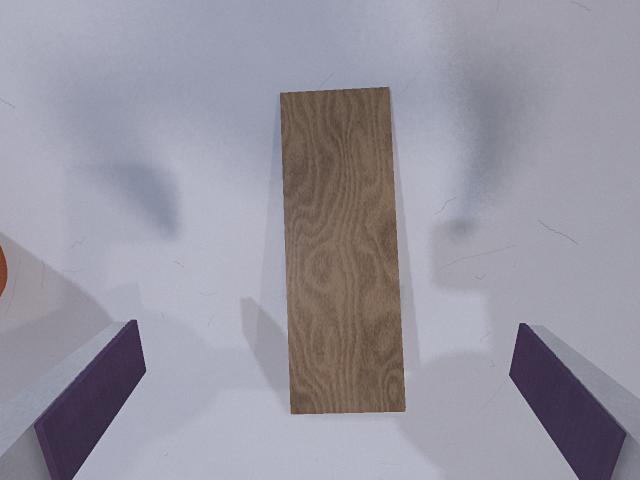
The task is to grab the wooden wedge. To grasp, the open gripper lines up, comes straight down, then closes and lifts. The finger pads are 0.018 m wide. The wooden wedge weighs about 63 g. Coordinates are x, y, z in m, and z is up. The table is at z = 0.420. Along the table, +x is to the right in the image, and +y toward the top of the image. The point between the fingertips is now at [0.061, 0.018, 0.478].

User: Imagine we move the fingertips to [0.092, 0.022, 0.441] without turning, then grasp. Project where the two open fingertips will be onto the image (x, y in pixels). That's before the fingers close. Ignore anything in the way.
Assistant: [267, 279] and [553, 281]

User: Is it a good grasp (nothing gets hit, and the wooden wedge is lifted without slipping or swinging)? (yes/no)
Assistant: yes

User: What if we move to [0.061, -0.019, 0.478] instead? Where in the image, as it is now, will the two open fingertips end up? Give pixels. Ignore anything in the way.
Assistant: [160, 443] and [492, 448]

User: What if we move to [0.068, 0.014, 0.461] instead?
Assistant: [186, 326] and [507, 329]

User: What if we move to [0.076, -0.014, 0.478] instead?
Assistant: [205, 431] and [544, 436]
